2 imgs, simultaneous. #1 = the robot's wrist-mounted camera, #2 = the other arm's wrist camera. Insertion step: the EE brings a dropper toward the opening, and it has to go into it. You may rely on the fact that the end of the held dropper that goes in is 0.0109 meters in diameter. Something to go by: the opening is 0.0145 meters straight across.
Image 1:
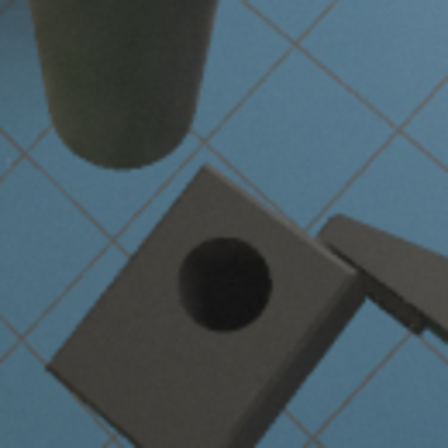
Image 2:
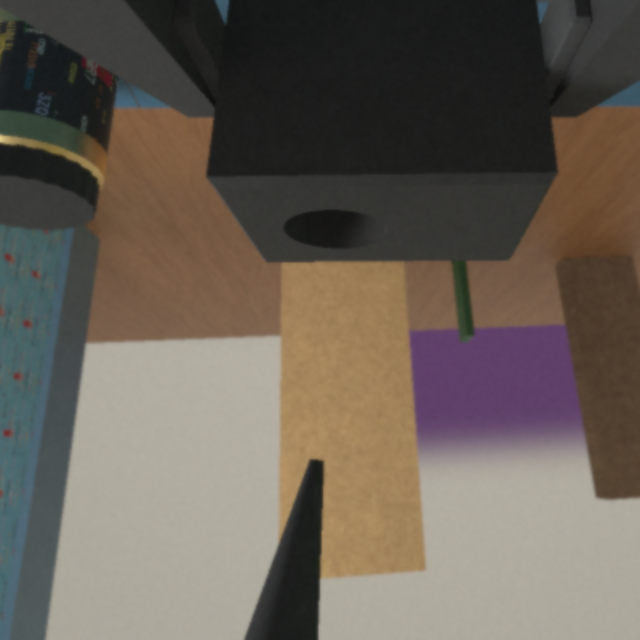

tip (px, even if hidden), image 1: [121, 161]
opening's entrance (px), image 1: [223, 284]
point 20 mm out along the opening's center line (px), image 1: [203, 260]
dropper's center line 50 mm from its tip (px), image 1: [123, 25]
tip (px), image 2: [316, 460]
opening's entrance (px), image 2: [335, 230]
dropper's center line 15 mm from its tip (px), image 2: [293, 580]
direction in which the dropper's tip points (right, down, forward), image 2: [0.14, -0.84, 0.51]
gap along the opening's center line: 30.0 mm
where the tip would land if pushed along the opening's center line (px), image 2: [325, 264]
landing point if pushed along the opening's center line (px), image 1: [163, 210]
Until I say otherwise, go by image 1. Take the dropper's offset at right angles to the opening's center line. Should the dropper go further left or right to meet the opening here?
right
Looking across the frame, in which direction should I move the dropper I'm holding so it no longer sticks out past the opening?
To the right.
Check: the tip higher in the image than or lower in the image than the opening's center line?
higher
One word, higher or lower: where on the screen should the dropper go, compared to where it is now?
lower
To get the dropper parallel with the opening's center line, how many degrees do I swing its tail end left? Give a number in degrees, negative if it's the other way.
+13
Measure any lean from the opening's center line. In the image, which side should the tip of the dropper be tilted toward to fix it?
Right
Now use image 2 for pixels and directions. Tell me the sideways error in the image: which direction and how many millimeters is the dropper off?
Left, 1.4 mm
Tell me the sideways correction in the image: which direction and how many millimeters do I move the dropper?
Right, 1.4 mm
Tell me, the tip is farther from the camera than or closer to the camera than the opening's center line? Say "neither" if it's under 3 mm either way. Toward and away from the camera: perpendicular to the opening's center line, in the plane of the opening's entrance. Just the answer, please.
farther
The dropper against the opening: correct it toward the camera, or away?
toward the camera
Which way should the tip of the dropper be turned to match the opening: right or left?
Left
